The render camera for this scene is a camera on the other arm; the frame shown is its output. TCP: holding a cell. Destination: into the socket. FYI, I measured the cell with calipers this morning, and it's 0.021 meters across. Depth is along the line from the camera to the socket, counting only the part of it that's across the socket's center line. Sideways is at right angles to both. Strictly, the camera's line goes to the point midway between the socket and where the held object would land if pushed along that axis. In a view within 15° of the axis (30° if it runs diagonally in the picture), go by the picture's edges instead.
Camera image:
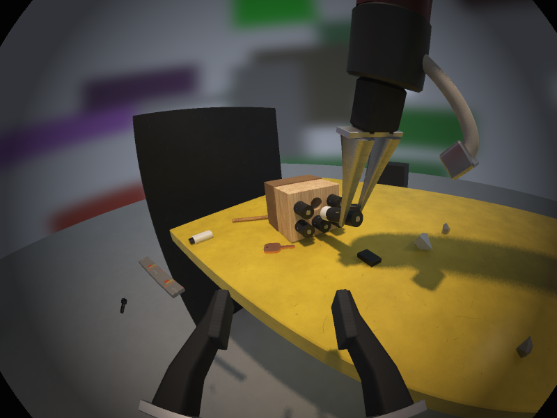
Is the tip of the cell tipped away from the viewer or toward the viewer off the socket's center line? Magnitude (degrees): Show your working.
If it were straight, the cell would be seen about 40° from end-on
It's seen about 34° from end-on
Its tail end leans 40 - 34 = 6° toward the viewer, so its tip points away from the viewer
Final answer: Away, 6 degrees
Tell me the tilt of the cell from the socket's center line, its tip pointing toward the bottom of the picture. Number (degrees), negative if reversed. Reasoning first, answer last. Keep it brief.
Tip at (325, 213)
50 mm back along its center line: (347, 216)
If it were straight, that would be at (347, 224)
The difference has a component of 6.3 px toward the top of the picture
At about 0.77 px/mm, that's 6.3 / 0.77 = 8.2 mm
Its tail end leans asin(8.2 / 50) = 9° that way, so its tip points toward the bottom of the picture
Final answer: 9
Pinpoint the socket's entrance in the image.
(316, 203)
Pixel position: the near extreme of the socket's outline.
(311, 201)
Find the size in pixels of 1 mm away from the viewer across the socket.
0.5
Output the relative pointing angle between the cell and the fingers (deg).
58 degrees
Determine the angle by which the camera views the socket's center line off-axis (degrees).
36 degrees
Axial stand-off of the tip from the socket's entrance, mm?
Can't tell exactly from this far: about 21 to 54 mm. A closer look would settle it.
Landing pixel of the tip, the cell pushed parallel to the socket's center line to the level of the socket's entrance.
(315, 208)
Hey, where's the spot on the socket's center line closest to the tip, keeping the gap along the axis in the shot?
(326, 208)
